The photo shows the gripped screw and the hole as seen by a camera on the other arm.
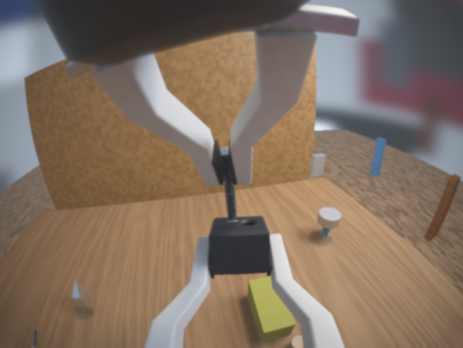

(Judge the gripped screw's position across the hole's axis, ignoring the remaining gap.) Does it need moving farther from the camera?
Yes.
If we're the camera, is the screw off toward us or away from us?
toward us
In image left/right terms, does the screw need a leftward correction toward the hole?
No
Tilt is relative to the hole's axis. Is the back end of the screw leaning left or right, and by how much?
Left, 3°
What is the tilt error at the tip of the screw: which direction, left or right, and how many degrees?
Right, 3°
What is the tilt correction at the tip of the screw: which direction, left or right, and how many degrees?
Left, 3°
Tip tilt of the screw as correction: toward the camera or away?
As correction, the tip should be tilted 22° away from the camera.
